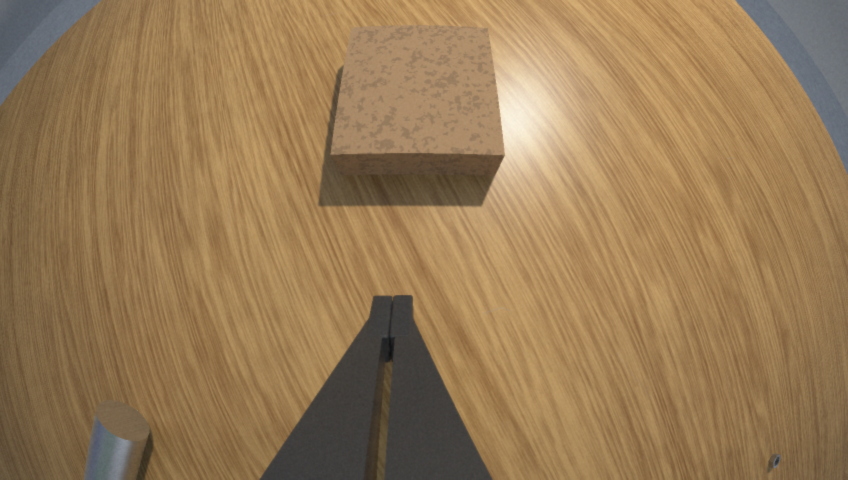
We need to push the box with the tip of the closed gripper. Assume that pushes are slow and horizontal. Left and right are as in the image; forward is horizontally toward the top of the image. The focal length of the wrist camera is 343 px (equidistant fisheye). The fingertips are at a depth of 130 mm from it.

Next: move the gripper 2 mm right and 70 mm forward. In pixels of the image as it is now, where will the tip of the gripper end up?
[402, 145]

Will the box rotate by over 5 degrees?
No.
